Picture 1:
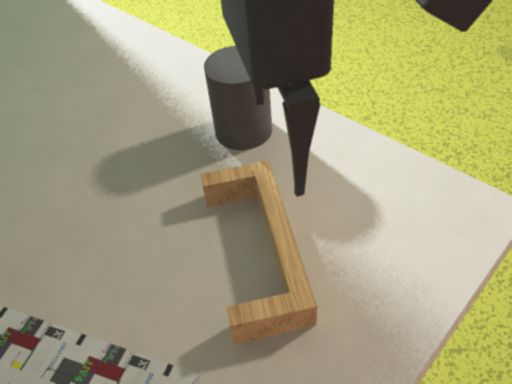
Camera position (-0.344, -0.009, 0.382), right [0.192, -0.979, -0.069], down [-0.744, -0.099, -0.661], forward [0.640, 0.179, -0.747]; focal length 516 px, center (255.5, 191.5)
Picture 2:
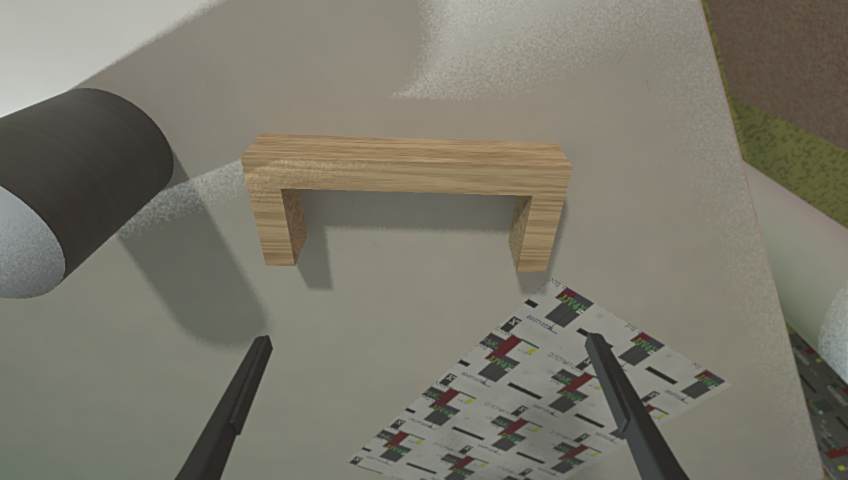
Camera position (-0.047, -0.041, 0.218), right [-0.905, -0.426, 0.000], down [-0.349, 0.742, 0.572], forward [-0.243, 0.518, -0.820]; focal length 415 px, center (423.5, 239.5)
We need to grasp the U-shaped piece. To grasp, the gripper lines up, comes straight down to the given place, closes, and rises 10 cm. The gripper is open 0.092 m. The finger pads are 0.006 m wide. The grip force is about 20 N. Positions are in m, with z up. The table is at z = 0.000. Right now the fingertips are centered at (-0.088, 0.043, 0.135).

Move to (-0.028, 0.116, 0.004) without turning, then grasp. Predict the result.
It's held firmly, and lifts cleanly.

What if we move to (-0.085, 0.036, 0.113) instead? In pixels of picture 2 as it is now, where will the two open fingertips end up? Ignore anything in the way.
(286, 270) and (570, 267)
